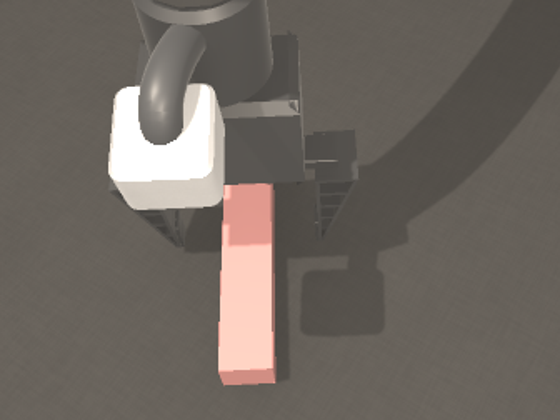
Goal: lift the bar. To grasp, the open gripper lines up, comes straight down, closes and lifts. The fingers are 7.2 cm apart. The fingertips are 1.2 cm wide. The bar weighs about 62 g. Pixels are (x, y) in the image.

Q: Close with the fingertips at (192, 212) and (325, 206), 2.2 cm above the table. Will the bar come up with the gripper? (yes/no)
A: no
